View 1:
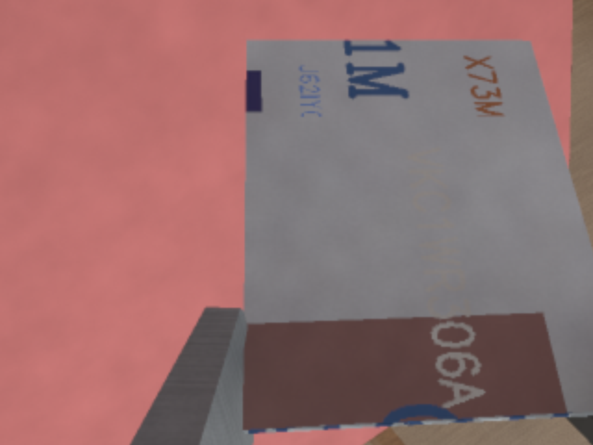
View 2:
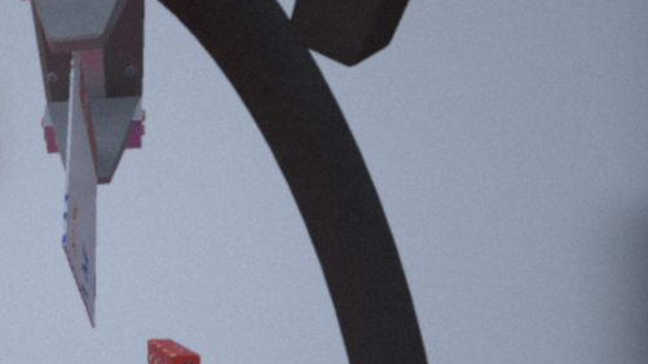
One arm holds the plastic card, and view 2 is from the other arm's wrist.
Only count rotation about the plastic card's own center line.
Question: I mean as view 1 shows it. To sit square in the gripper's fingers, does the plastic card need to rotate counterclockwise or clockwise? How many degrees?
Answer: counterclockwise, 5 degrees
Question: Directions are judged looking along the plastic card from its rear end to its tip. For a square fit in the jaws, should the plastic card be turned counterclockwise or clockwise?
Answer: counterclockwise
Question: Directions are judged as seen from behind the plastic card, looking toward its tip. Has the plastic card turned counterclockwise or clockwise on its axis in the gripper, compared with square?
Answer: clockwise
